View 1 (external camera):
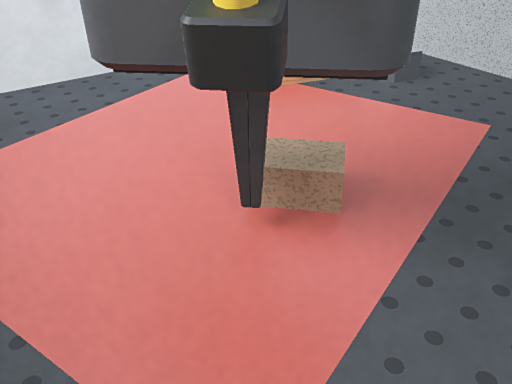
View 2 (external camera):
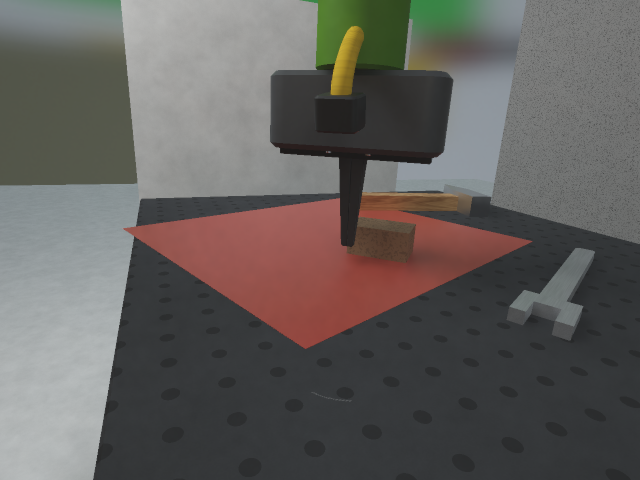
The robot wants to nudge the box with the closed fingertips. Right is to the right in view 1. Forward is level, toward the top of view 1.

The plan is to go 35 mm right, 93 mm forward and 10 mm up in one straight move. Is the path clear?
No.
